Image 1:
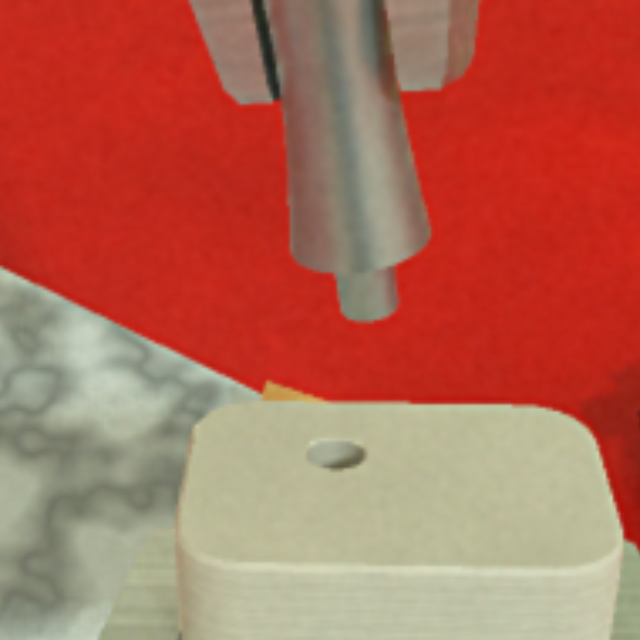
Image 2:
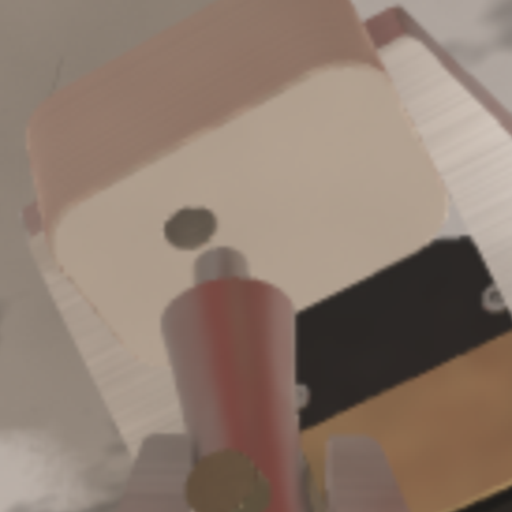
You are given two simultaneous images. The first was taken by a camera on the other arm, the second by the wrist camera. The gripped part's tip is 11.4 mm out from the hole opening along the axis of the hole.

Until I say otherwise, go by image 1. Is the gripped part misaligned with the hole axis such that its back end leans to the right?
No
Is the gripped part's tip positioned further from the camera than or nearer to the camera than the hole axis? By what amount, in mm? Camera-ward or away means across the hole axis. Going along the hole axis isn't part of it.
Further, 4.8 mm
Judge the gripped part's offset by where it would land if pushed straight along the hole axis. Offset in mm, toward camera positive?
-4.8 mm
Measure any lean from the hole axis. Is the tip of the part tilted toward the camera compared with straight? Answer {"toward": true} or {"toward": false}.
{"toward": false}
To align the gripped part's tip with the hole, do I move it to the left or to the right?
Left
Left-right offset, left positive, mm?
-2.5 mm
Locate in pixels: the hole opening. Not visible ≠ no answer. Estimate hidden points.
(336, 452)
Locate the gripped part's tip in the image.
(370, 307)
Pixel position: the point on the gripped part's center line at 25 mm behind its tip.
(327, 9)
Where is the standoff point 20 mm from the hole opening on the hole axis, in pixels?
(340, 231)
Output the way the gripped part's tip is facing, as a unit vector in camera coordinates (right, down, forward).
[0.15, 0.79, 0.59]
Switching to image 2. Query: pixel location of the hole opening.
(190, 228)
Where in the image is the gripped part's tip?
(219, 264)
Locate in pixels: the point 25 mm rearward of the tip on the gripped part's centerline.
(253, 507)
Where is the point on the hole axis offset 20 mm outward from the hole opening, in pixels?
(237, 376)
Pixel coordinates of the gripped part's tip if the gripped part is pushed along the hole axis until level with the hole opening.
(193, 183)
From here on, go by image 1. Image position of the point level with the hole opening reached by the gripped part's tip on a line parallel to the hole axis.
(366, 426)
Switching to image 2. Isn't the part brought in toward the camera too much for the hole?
Yes
